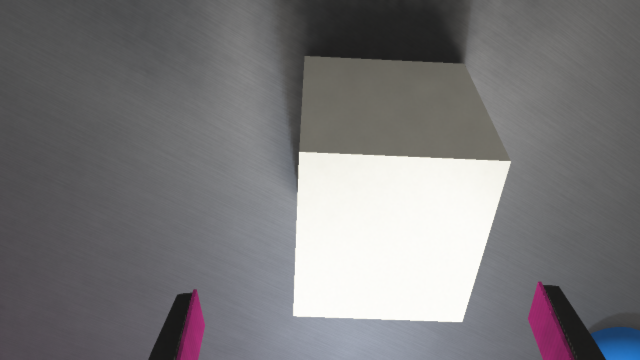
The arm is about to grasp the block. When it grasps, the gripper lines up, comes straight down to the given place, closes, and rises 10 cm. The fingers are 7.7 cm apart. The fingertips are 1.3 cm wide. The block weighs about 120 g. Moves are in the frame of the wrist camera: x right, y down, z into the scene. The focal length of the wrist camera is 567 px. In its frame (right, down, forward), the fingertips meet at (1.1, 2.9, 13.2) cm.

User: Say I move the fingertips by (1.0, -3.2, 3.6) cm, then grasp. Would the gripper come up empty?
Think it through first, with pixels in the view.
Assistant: Open fingertips: (259, 171) and (520, 164)
Their height above the table: 2.1 cm
Way in: clear.
The fingers overlap it by 3.1 cm from their tips.
Width at the pads: 4.8 cm
Once gripped, the pads press on it about 5° from head-on.
Weight: about 120 g
Center of mass: (381, 186), 0.3 cm horizontally from the middle of where it's gripped
The pads can hold that.
Answer: No.

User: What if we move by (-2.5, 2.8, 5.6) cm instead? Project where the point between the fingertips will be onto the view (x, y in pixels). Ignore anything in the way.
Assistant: (275, 352)

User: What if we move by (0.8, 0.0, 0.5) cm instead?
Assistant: (395, 299)

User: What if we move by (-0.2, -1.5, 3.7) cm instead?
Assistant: (348, 226)
